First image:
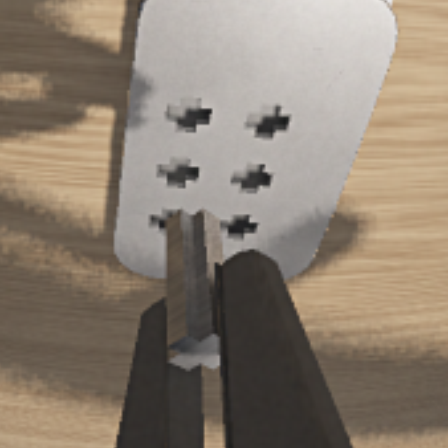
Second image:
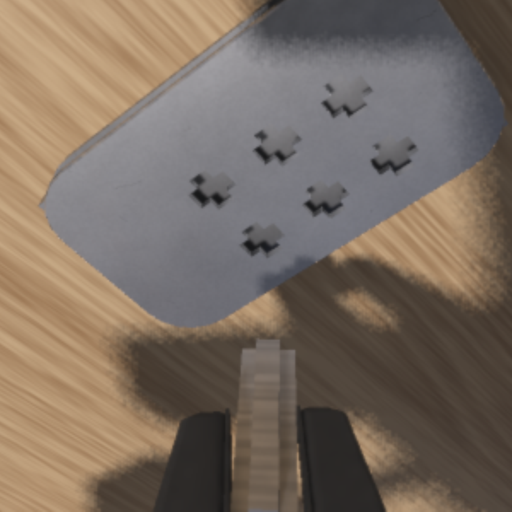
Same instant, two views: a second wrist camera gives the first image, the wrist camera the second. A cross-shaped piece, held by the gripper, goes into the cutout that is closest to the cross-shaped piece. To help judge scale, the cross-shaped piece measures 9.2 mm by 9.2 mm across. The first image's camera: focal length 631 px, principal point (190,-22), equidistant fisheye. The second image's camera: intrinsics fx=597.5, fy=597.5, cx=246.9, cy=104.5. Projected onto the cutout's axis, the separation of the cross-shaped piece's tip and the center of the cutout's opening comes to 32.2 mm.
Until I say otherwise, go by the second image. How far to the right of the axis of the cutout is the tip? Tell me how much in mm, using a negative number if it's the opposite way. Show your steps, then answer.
Tip at (268,357), cutout at (262,240)
Gap along the axis ≈ 32.2 mm
Pushed straight in, it lands at (261,239)
Its miss has a component of 0.4 px to the left
Scale that way ≈ 4.45 px/mm
Offset = 0.4 / 4.45 = 0.1 mm
Answer: -0.1

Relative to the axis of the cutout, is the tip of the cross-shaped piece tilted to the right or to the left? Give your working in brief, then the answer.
Tip at (268,357)
20 mm back along its center line: (265,473)
If it were straight, that would be at (275,469)
The difference has a component of 10.4 px to the left
At about 6.82 px/mm, that's 10.4 / 6.82 = 1.5 mm
Its rear end leans asin(1.5 / 20) = 4° that way, so its tip points to the right
Answer: Right

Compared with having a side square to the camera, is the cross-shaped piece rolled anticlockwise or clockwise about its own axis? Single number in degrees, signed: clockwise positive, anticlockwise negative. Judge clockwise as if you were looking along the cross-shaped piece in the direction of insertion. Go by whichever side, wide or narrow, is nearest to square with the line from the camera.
-3

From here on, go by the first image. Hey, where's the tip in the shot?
(192,227)

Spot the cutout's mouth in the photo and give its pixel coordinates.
(188,114)

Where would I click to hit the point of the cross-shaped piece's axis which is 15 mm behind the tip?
(196,290)

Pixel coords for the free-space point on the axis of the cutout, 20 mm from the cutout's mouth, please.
(190,179)

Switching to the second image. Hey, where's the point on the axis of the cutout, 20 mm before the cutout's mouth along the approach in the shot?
(266,306)

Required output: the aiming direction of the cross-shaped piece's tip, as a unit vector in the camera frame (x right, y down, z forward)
[0.05, -0.48, 0.87]

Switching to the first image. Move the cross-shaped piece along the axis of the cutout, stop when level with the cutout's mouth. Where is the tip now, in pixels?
(189,115)
